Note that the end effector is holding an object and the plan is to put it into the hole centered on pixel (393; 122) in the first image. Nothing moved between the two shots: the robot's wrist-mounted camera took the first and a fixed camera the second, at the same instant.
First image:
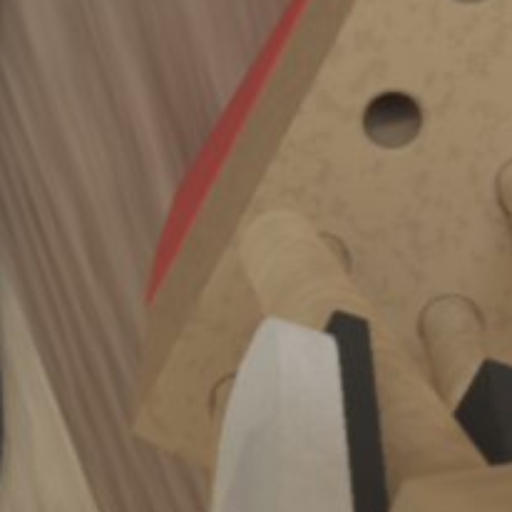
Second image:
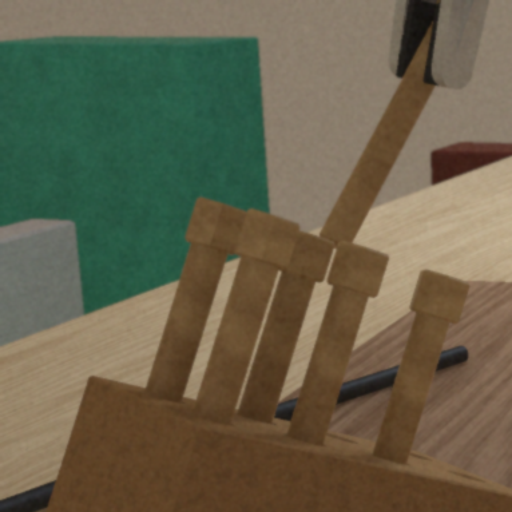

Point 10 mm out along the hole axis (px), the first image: (403, 149)
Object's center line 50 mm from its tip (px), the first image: (417, 485)
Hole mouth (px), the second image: (337, 437)
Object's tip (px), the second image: (331, 245)
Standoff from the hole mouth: 38.9 mm
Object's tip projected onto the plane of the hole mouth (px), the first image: (268, 116)
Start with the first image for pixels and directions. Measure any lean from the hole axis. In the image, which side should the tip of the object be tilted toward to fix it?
Right
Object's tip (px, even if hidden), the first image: (277, 246)
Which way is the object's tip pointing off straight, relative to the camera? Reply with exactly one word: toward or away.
away
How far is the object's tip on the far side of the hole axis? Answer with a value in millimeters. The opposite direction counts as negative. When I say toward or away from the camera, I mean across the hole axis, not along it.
-4.4
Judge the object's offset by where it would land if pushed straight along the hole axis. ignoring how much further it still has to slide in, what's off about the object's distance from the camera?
it's too close
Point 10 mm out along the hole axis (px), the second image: (351, 392)
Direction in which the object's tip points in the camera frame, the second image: [-0.44, 0.89, -0.15]
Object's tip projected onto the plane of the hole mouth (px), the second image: (278, 417)
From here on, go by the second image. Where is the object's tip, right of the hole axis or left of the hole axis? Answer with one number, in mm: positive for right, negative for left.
-13.2
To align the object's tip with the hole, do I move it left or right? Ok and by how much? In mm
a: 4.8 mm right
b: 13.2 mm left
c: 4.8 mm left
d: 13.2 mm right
d
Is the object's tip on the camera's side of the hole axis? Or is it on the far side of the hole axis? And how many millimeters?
Far side, 8.4 mm
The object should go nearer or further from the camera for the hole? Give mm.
Nearer, 8.4 mm.
